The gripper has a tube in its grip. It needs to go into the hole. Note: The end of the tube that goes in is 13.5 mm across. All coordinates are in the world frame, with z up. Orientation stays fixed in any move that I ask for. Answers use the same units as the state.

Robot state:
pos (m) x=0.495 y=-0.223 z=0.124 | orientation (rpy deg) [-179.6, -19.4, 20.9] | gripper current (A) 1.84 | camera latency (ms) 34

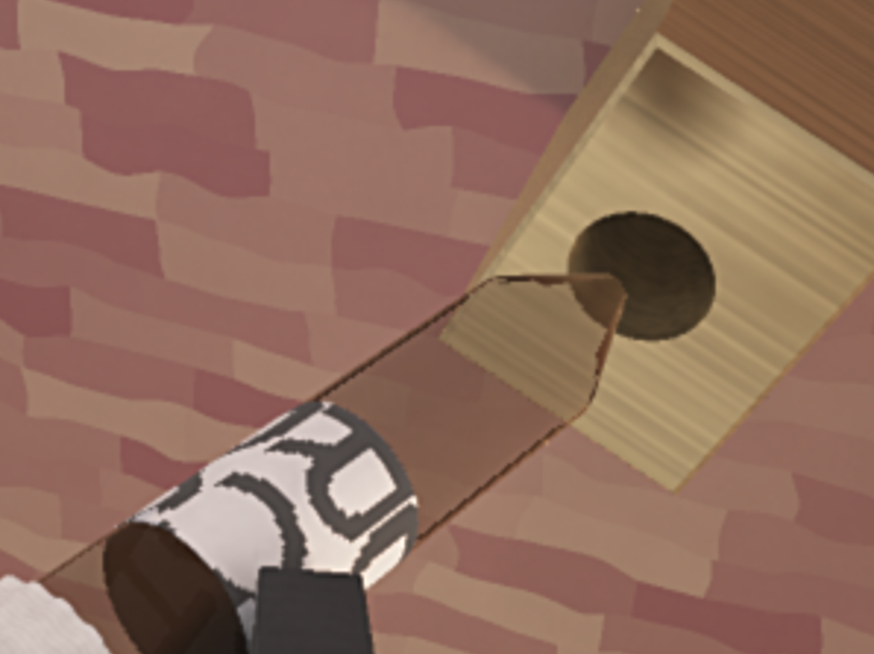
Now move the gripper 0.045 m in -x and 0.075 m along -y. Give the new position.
x=0.450 y=-0.298 z=0.124

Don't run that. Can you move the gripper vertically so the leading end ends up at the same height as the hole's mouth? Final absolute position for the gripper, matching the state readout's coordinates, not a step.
x=0.495 y=-0.223 z=0.108
